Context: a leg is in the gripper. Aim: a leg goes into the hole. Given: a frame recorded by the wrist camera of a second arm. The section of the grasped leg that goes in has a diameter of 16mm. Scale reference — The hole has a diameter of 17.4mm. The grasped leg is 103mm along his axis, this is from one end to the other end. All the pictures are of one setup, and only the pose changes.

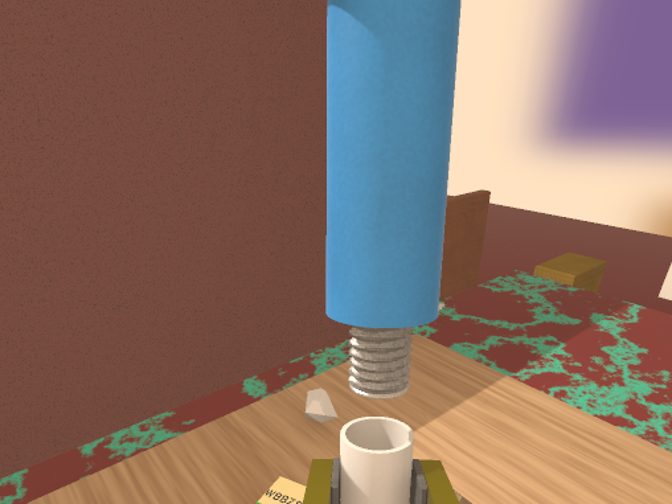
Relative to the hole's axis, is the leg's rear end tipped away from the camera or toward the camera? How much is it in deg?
0 degrees

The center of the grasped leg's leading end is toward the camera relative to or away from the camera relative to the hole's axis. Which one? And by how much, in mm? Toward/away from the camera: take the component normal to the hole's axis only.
0.0 mm
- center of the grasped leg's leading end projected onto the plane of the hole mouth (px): (377, 433)

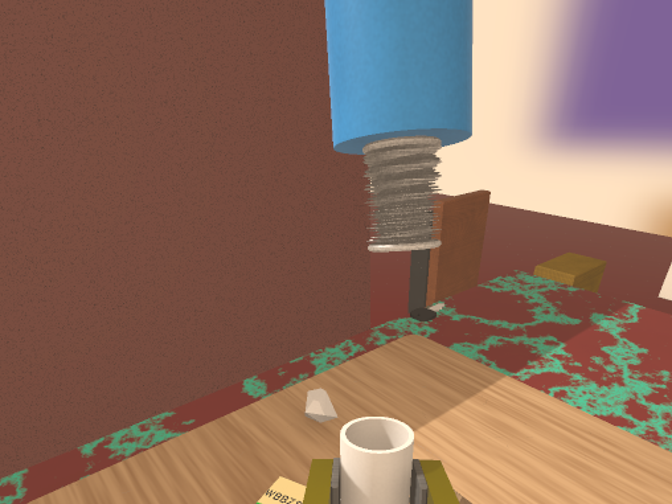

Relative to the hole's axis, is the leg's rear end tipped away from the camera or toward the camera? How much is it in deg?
away, 4 degrees

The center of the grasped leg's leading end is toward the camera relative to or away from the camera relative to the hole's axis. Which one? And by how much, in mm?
toward, 6.6 mm
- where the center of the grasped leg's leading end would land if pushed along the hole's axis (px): (393, 447)

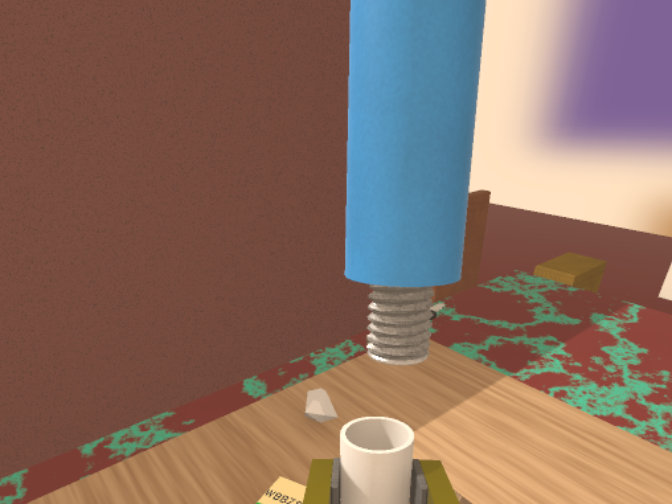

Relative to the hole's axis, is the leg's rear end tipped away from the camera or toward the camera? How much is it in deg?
0 degrees

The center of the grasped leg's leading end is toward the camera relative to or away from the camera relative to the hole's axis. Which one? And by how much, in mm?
away, 0.8 mm
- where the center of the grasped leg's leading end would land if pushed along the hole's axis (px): (393, 432)

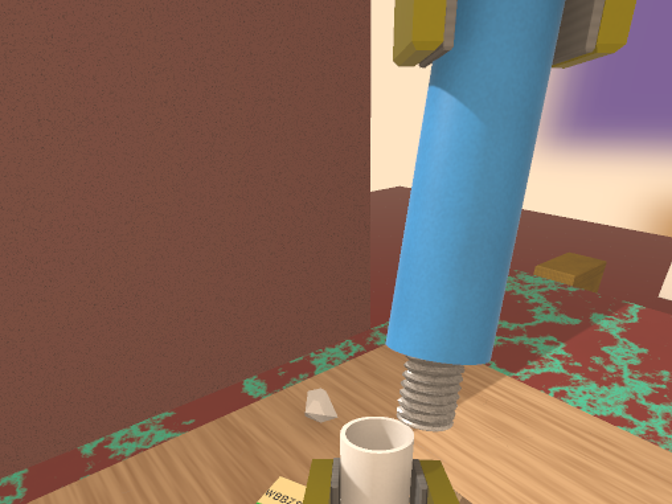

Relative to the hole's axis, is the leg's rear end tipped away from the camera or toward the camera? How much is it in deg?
away, 7 degrees

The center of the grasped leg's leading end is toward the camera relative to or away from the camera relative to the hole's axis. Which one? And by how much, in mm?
away, 2.7 mm
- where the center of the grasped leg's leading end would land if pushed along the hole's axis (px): (423, 432)

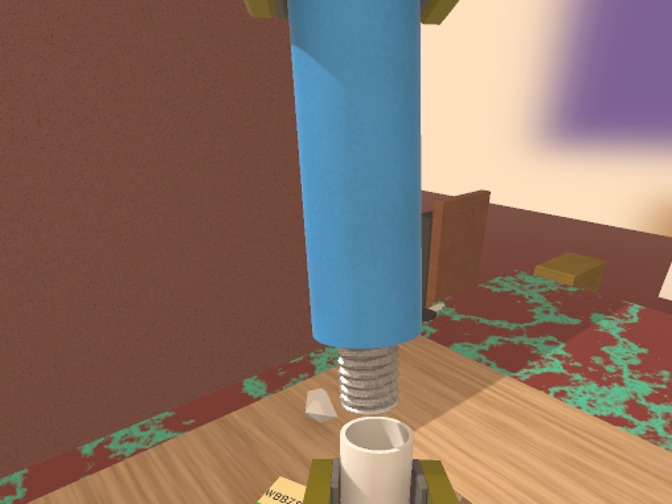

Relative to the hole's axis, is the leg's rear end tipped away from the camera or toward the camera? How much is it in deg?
0 degrees

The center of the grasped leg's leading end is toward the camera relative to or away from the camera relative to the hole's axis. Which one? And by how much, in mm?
away, 0.2 mm
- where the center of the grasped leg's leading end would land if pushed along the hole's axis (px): (369, 432)

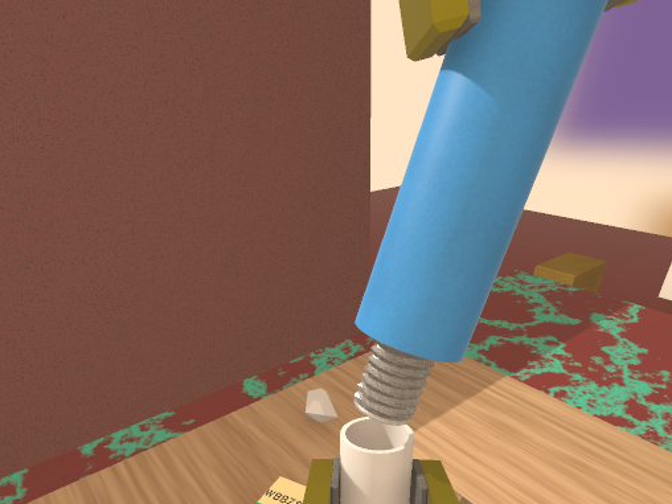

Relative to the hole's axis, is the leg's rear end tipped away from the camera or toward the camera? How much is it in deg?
away, 3 degrees

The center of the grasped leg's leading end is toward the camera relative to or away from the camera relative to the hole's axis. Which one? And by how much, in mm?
toward, 5.1 mm
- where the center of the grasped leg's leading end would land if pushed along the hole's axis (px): (380, 443)

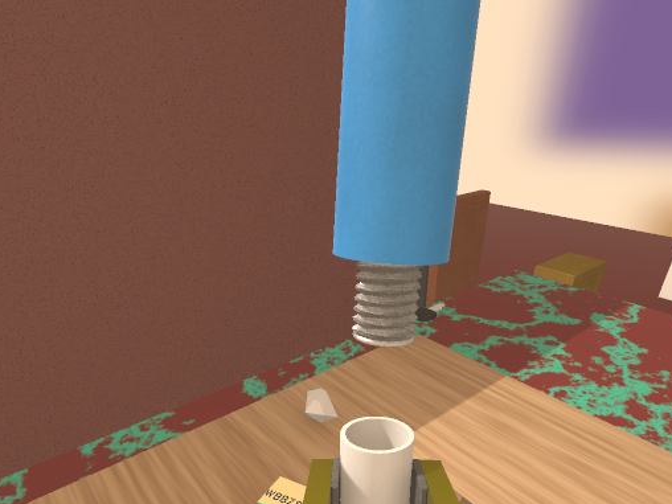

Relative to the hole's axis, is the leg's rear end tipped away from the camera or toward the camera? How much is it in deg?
away, 1 degree

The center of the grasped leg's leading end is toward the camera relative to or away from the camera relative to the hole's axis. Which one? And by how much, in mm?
away, 1.7 mm
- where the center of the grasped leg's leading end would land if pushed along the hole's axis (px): (379, 430)
